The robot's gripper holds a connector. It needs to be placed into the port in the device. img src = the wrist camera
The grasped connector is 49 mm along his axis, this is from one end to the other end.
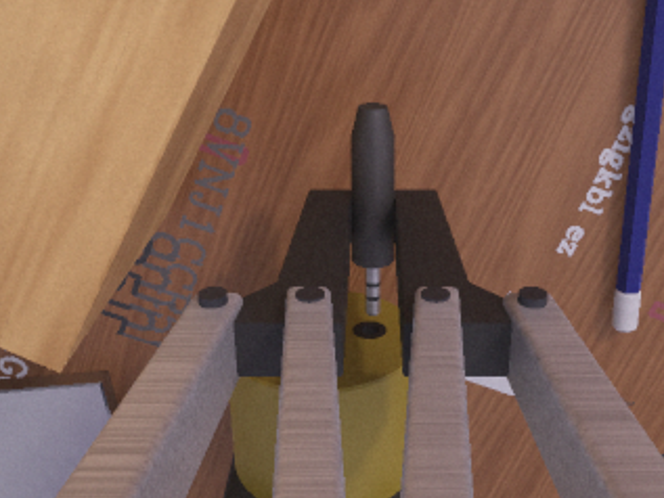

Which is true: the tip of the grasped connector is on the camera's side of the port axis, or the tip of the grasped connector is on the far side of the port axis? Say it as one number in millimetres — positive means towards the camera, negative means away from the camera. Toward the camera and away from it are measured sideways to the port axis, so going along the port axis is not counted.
0.3

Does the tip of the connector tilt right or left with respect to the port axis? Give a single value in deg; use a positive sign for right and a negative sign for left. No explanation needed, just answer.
0
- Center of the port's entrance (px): (369, 329)
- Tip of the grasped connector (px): (372, 313)
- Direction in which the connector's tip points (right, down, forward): [0.00, 0.93, 0.37]
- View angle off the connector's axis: 61°
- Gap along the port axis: 4.6 mm
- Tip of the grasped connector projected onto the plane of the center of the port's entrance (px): (372, 330)
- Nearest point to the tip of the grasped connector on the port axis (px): (369, 312)
